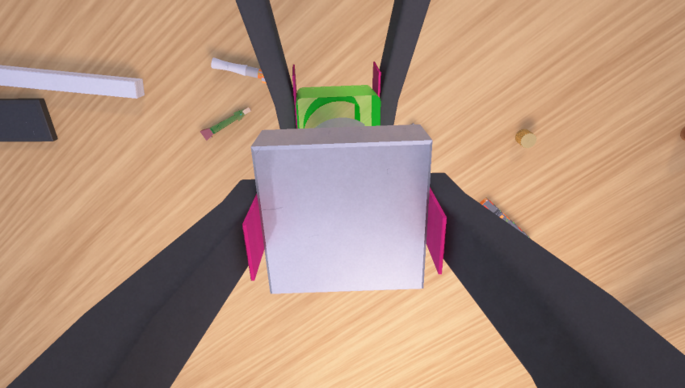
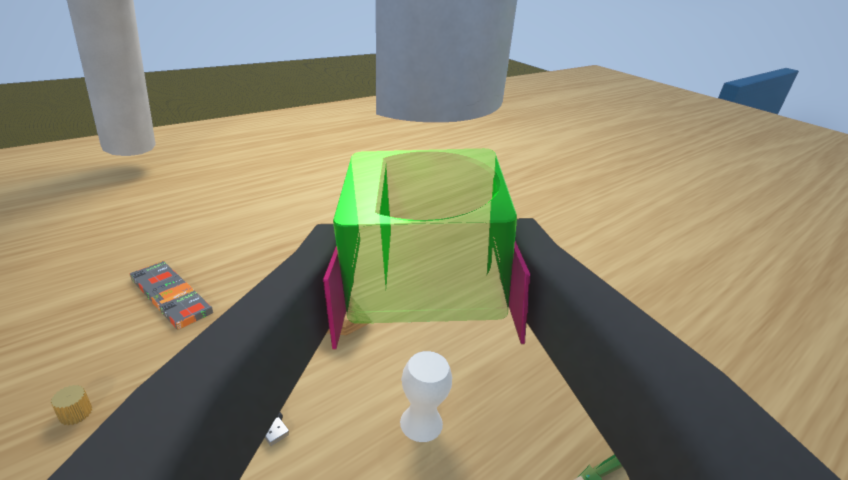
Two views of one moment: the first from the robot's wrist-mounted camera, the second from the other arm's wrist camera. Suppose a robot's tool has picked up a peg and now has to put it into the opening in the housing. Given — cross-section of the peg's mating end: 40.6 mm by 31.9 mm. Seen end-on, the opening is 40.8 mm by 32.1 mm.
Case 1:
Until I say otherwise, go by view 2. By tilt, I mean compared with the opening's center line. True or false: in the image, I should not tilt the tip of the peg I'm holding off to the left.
True

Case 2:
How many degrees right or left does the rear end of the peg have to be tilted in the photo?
4° left.

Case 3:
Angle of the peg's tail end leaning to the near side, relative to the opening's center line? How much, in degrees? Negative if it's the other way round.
1

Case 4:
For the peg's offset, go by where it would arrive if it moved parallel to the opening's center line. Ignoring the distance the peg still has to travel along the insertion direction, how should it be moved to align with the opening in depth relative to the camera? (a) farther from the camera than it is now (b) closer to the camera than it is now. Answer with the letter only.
b

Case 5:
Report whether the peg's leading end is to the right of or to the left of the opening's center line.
Right

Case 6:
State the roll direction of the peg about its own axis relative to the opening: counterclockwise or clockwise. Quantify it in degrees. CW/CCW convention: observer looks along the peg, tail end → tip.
Counterclockwise, 1°
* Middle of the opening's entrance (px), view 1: x=339, y=138
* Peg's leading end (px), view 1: x=342, y=157
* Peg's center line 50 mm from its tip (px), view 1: x=343, y=198
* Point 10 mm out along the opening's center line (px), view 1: x=341, y=143
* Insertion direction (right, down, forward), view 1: [-0.09, -0.42, 0.90]
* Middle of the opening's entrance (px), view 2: x=423, y=181
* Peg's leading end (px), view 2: x=424, y=93
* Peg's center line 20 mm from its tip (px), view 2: x=428, y=10
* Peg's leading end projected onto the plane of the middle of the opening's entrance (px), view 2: x=426, y=177
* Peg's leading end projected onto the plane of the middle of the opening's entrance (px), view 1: x=338, y=142

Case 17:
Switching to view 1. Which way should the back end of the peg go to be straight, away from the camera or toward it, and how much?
Away from the camera, 2 degrees.

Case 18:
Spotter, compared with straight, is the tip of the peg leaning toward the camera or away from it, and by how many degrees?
Away from the camera, 2°
